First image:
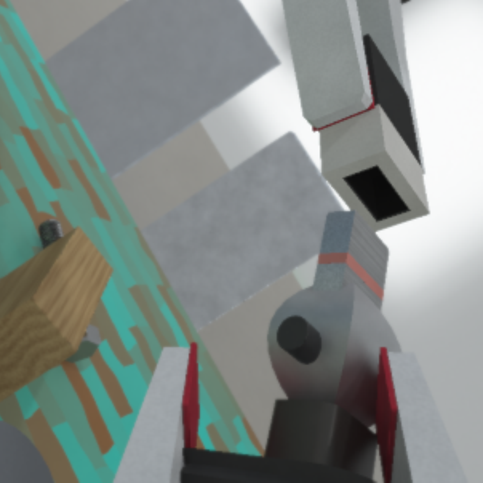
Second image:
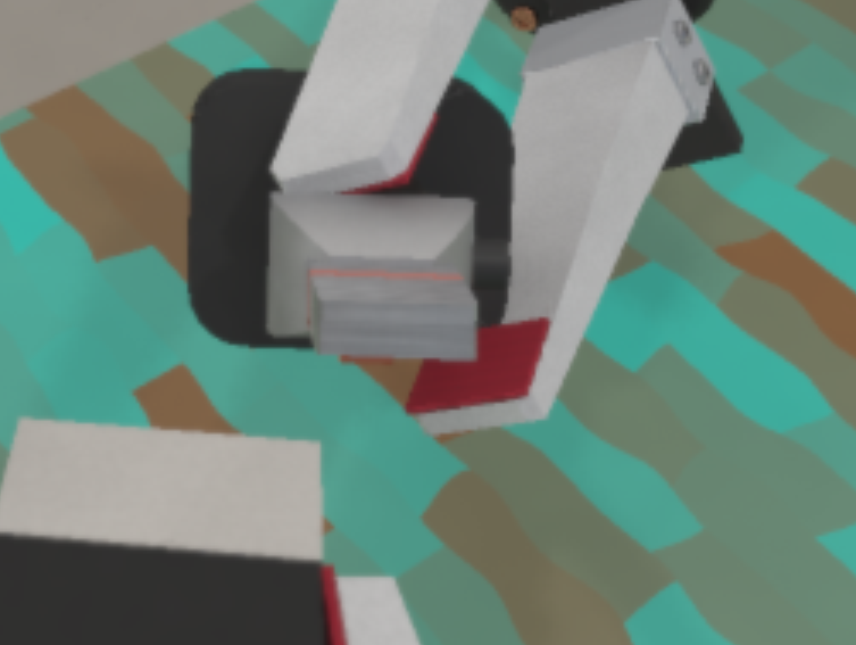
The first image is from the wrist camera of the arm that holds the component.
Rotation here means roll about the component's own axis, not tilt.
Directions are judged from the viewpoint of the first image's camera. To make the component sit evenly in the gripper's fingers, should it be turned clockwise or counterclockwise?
Clockwise
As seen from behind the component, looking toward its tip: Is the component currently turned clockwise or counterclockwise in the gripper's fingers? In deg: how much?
Counterclockwise, 31°
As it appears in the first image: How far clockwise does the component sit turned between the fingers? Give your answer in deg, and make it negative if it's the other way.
-31
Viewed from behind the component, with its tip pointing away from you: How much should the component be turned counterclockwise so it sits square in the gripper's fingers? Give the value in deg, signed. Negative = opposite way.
-31
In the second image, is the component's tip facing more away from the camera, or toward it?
Toward
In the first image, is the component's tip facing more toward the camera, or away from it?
Away
